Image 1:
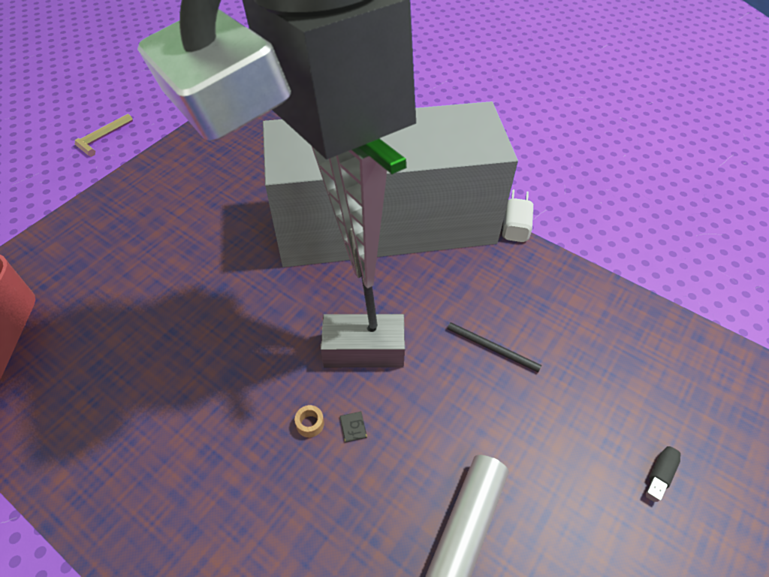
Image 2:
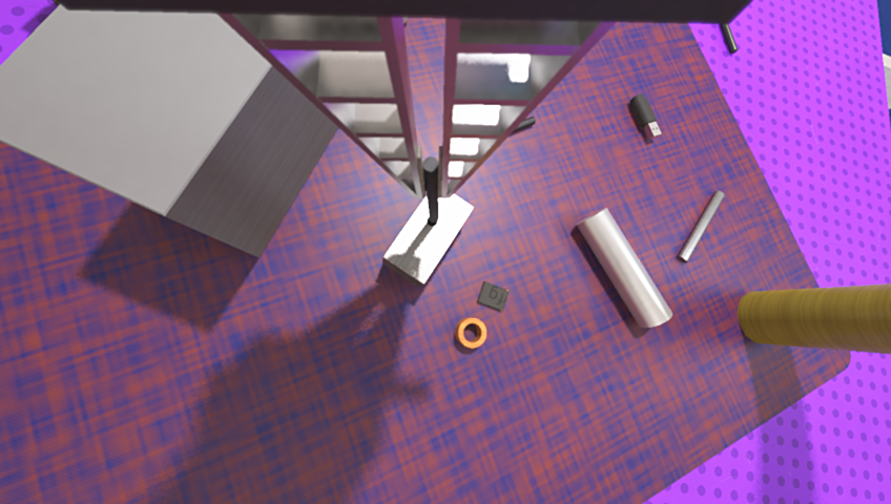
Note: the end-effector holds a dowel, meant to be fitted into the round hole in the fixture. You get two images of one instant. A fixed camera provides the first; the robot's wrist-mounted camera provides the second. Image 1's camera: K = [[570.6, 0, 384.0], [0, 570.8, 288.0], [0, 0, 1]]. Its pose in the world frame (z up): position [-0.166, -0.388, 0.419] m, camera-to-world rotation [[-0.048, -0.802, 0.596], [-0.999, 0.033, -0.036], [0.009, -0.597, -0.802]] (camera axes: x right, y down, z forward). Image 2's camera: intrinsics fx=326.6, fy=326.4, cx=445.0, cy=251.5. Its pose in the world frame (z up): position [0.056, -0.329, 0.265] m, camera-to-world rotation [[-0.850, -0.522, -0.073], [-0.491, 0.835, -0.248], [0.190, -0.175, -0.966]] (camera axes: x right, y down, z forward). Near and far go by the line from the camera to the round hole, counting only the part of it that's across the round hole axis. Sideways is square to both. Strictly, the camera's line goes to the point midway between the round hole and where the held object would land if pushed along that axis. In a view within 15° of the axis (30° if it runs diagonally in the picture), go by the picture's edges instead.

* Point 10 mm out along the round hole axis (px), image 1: (371, 320)

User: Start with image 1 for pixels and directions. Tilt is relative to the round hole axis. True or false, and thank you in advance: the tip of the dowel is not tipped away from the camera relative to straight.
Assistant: True

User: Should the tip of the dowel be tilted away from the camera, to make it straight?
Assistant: Yes
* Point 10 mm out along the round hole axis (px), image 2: (434, 216)
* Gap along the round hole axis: 3.2 mm
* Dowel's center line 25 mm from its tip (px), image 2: (433, 205)

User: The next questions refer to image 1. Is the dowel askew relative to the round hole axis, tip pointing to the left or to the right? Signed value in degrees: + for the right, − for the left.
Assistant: 5
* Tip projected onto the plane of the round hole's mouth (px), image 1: (373, 327)
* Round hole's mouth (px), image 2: (432, 221)
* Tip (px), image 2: (433, 218)
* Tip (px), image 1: (373, 325)

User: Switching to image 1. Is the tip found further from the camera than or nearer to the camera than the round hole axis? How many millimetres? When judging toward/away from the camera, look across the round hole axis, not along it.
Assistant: 0.0 mm
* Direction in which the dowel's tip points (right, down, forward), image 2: [-0.02, 0.18, 0.98]
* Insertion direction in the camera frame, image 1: [-0.01, 0.60, 0.80]
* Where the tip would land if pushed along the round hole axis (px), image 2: (433, 219)
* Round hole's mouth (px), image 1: (371, 327)
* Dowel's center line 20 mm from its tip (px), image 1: (370, 306)
